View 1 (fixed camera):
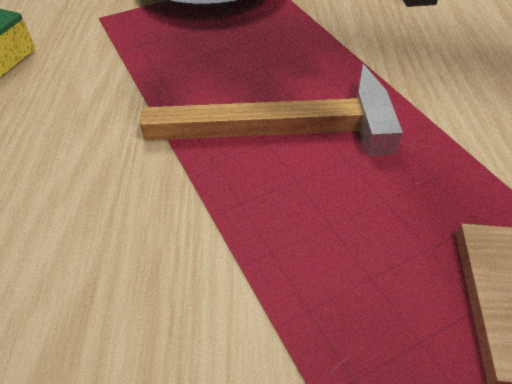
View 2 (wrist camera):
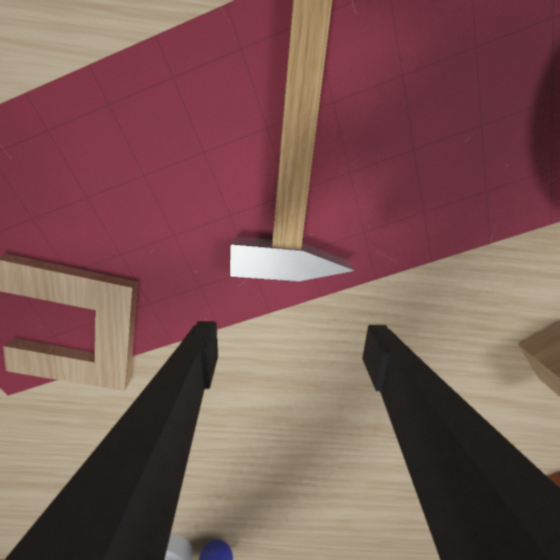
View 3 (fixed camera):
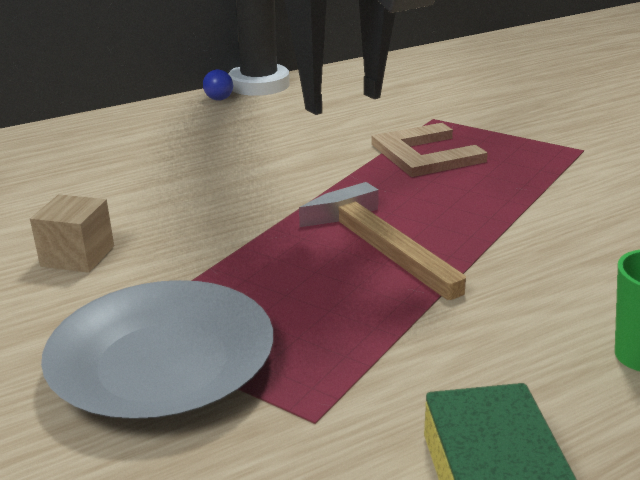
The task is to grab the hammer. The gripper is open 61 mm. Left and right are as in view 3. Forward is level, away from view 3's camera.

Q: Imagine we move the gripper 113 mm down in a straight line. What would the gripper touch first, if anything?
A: The hammer
